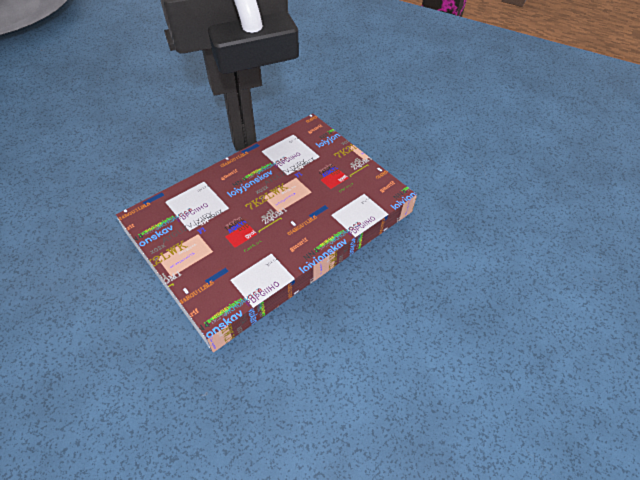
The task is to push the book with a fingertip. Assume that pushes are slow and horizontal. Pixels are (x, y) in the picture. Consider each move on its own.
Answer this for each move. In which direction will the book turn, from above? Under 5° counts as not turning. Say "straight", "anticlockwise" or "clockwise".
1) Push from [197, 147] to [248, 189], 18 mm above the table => straight
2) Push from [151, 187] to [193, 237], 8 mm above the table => anticlockwise
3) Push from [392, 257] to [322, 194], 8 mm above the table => anticlockwise
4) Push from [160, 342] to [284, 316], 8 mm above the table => anticlockwise
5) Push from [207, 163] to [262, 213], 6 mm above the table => straight
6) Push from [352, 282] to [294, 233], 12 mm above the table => straight
